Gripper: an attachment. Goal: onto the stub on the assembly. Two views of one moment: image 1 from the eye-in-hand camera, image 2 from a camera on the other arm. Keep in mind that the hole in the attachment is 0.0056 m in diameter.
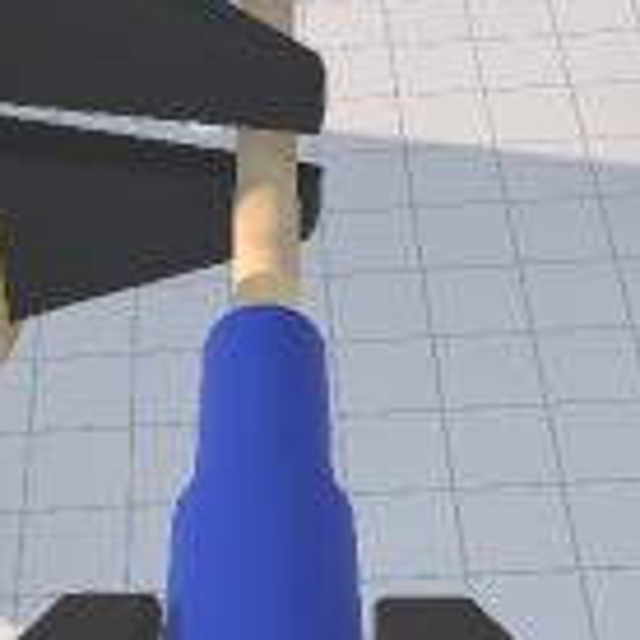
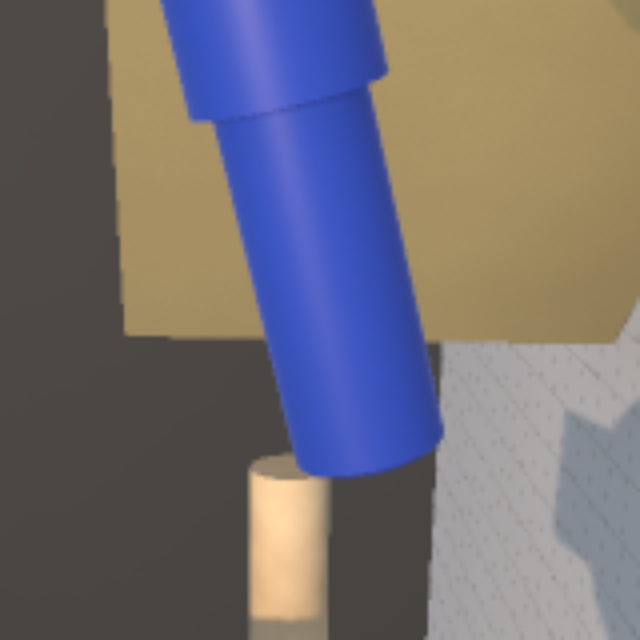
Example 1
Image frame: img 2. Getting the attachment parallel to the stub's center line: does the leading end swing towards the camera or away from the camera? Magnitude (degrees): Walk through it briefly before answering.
If it were straight, the attachment would be seen about 72° from end-on
It's seen about 71° from end-on
Its rear end leans 72 - 71 = 1° towards the camera, so its leading end points away from the camera
Final answer: 1° towards

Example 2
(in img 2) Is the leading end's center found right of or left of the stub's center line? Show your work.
Leading end at [371, 450], stub at [290, 467]
Gap along the axis ≈ 1.2 mm
Pushed straight on, it lands at [370, 468]
Its miss has a component of 80.5 px right
Scale that way ≈ 15.32 px/mm
Offset = 80.5 / 15.32 = 5.3 mm
Final answer: right

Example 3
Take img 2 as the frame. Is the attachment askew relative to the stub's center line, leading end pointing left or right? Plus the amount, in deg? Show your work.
Leading end at [371, 450]
20 mm back along its center line: [301, 151]
If it were straight, that would be at [377, 142]
The difference has a component of 75.7 px left
At about 16.19 px/mm, that's 75.7 / 16.19 = 4.7 mm
Its rear end leans asin(4.7 / 20) = 14° that way, so its leading end points right
Final answer: 14° right
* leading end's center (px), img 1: [264, 356]
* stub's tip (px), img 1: [266, 296]
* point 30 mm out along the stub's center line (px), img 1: [267, 601]
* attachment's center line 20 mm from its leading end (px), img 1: [263, 500]
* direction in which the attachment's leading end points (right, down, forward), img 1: [0.04, -0.44, 0.90]
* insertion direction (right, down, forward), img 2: [0.00, 0.96, 0.26]
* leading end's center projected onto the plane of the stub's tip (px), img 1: [264, 345]
